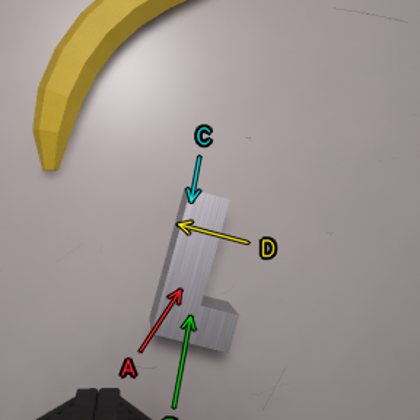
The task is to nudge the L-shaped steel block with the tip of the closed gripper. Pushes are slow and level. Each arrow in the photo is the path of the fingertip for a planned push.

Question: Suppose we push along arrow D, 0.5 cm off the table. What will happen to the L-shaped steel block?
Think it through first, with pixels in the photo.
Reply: The push goes from (248, 242) to (178, 224).
In the photo, it goes mostly left.
The center of mass is at (191, 275).
The push's line passes above the center of mass.
Pushing left, above the center of mass, turns it counterclockwise.
Answer: It slides, and turns counterclockwise by about 45° (seen from above).
